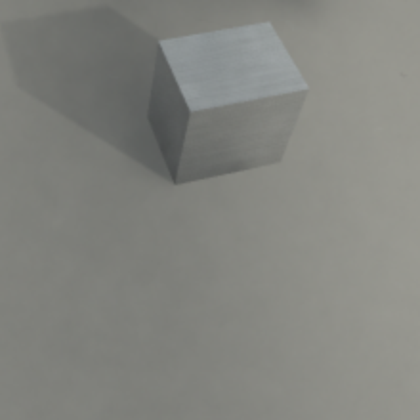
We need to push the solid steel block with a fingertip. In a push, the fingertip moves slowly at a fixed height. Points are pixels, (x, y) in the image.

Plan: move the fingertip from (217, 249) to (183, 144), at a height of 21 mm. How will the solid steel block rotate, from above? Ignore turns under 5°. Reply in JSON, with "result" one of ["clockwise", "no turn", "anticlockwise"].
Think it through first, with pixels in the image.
In the image, it goes mostly up.
The center of mass is at (221, 104). Projected to the push's height, it's at (219, 114).
The push's line passes left of the center of mass.
Pushing up, left of the center of mass, turns it clockwise.
Answer: {"result": "clockwise"}
